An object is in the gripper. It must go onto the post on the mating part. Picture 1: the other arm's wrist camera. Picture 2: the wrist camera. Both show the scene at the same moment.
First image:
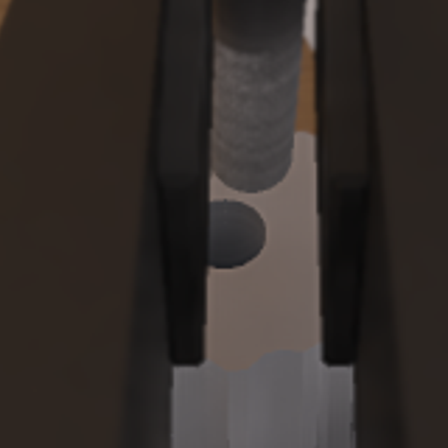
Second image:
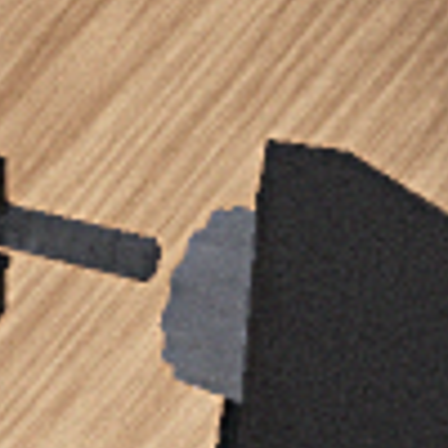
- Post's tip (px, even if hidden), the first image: (250, 158)
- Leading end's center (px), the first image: (224, 233)
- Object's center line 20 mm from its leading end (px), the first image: (228, 399)
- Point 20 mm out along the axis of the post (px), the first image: (243, 285)
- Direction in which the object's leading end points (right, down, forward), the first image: [0.01, -0.74, -0.67]
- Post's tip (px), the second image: (154, 261)
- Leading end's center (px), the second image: (211, 294)
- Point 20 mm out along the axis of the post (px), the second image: (329, 300)
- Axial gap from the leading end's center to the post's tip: 7.4 mm
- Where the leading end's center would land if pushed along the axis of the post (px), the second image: (147, 279)
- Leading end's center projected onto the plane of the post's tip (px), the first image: (225, 183)
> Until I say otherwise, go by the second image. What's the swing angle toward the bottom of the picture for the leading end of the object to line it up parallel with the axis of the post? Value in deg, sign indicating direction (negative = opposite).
+4
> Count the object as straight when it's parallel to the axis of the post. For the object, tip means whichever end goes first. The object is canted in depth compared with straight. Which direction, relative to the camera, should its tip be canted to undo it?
Toward the camera
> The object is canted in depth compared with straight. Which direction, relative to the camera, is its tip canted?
Away from the camera
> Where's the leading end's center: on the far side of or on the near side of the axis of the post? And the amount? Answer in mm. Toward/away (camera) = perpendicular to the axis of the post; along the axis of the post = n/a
Near side, 0.8 mm
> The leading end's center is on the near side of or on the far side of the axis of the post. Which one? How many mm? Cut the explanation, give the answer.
Near side, 0.8 mm
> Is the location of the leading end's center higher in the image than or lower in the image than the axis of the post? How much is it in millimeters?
Lower, 2.1 mm
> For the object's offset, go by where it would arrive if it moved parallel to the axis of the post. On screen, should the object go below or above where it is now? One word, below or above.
above
